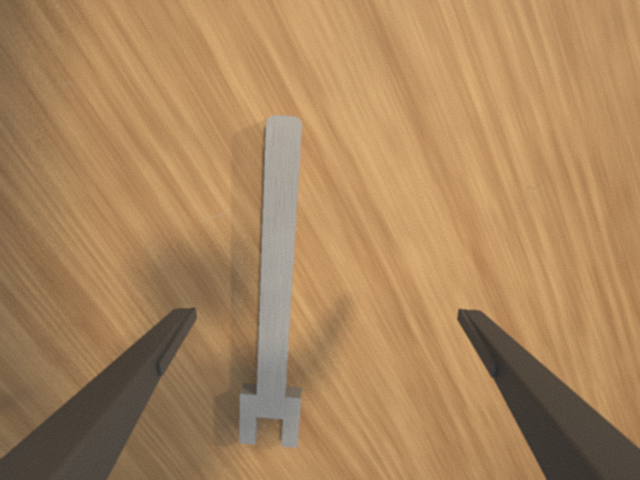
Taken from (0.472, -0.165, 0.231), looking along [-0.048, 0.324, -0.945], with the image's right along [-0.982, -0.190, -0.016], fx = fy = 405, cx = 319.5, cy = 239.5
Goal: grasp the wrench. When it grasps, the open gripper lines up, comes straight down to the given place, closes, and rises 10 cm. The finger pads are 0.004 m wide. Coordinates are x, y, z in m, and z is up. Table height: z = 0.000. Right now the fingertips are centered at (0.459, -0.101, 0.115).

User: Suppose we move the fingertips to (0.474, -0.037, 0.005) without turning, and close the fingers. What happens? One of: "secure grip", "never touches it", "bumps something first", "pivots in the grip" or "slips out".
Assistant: secure grip

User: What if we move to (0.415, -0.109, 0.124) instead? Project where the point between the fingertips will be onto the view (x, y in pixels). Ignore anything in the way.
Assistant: (476, 332)

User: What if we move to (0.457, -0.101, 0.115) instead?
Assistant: (332, 315)

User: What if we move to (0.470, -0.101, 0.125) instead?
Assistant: (289, 324)

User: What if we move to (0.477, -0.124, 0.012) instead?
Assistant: (302, 176)

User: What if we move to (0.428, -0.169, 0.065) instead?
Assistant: (440, 112)

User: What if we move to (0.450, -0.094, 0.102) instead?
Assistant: (349, 317)

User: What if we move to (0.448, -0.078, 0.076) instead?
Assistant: (342, 320)
